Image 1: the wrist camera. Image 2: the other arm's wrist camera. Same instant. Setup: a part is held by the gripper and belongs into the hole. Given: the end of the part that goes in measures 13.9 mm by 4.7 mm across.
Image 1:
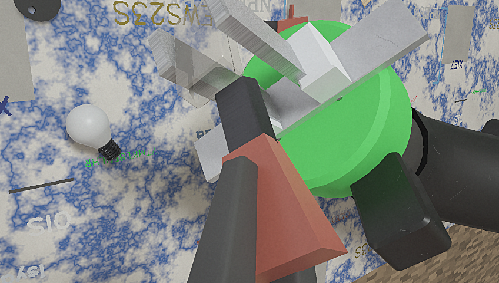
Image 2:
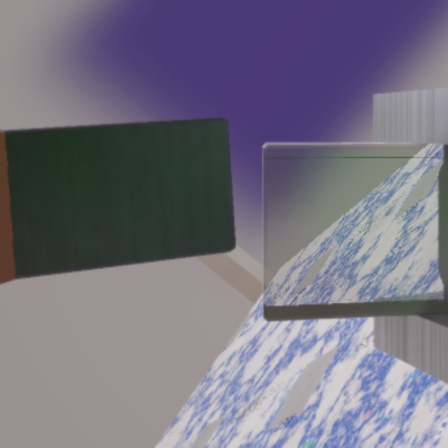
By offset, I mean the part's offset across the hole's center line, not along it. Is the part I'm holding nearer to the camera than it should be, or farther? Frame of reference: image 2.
It's nearer than it should be.
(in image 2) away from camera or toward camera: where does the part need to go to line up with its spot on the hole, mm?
away from camera, 3.9 mm
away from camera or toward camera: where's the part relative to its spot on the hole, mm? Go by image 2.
toward camera, 3.9 mm
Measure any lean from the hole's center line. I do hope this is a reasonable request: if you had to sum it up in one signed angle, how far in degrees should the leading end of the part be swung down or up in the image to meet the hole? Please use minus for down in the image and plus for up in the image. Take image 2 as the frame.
-5°
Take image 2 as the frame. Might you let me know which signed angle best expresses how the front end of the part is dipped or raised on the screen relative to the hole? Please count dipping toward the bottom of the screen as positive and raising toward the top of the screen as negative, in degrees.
-5°
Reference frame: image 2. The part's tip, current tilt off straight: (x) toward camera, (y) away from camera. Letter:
y
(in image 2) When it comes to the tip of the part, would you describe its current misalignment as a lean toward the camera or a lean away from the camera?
Away
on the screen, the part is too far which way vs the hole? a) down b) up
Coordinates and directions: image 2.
b
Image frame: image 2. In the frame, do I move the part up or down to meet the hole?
down
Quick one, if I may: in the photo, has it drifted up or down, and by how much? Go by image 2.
Up, 4.9 mm
